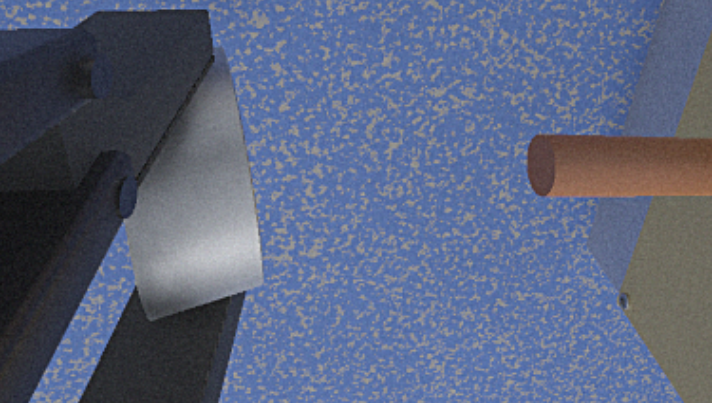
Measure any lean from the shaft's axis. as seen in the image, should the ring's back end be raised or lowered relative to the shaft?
it should be raised.
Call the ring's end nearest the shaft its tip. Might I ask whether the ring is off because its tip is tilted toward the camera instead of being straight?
No
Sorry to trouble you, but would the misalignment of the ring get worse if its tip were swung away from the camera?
Yes
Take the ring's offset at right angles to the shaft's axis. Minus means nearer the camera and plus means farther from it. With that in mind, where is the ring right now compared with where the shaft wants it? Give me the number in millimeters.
-1.5 mm
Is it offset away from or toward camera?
Toward
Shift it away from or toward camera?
Away
